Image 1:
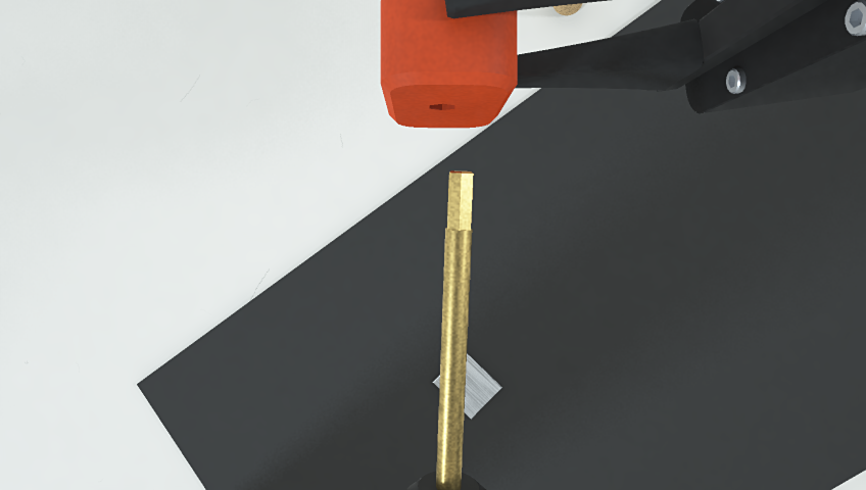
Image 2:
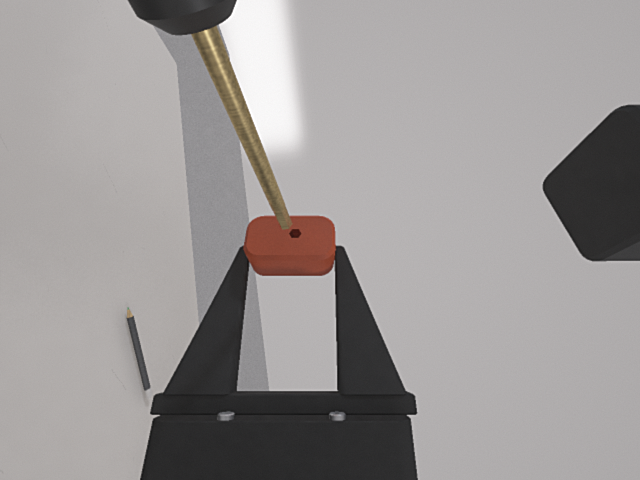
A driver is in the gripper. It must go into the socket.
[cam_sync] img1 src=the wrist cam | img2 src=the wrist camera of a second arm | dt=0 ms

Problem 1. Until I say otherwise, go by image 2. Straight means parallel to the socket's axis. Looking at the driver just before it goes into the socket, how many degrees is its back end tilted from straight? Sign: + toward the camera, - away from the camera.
-3°
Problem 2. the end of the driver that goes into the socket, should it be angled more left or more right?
left
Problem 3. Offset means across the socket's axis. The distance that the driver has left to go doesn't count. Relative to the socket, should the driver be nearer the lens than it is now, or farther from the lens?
Farther
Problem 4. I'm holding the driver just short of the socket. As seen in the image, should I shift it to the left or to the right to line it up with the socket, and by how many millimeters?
To the right, 2.8 mm
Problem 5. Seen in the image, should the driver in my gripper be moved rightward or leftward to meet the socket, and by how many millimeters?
Rightward, 2.8 mm
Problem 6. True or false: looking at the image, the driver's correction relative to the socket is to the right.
True
